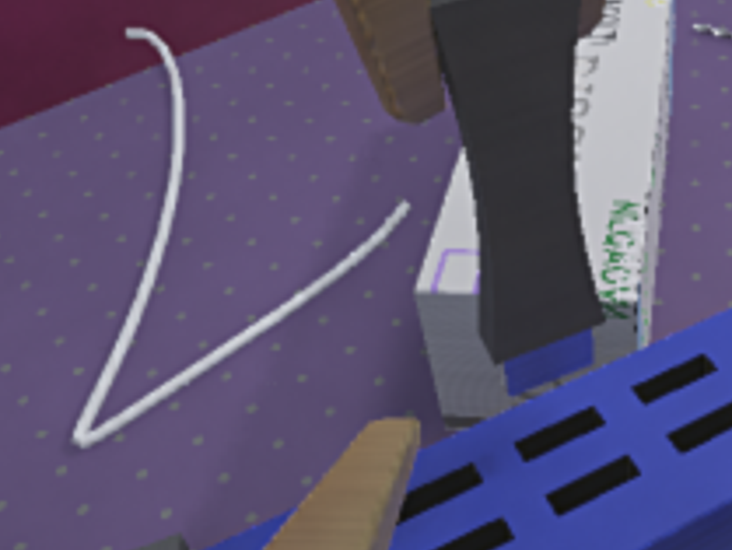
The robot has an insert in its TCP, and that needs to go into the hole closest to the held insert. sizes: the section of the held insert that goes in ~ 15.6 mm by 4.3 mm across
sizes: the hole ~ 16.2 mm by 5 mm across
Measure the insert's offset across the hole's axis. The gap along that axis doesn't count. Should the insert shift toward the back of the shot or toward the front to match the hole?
Toward the front

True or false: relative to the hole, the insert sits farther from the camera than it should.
True

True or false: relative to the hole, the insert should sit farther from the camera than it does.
False

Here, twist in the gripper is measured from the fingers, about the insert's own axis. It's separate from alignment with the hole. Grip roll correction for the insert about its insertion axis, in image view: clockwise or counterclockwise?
counterclockwise

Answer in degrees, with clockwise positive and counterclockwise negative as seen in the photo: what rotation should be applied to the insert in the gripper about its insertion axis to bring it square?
-16°

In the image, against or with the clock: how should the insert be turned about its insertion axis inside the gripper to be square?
against the clock

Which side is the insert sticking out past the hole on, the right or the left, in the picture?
left
